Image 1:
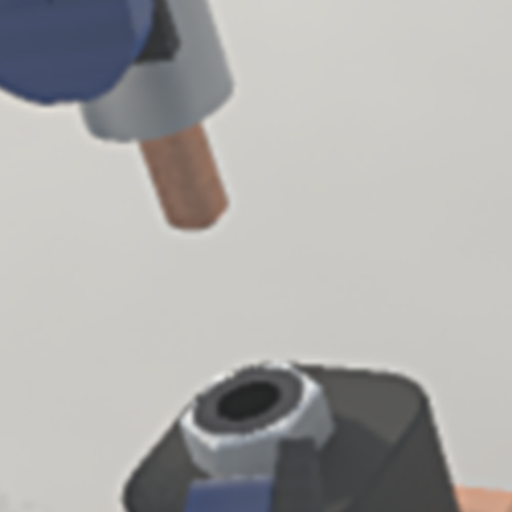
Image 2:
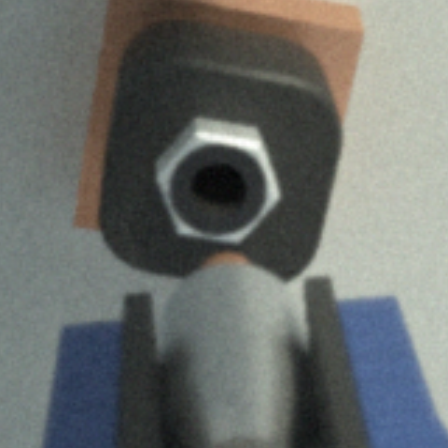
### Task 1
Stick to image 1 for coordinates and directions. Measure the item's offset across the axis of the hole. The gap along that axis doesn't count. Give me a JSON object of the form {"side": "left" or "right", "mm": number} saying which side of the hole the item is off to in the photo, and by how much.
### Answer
{"side": "right", "mm": 1.2}
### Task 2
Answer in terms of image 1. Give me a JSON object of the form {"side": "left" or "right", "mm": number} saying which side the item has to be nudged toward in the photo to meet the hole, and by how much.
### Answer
{"side": "left", "mm": 1.2}
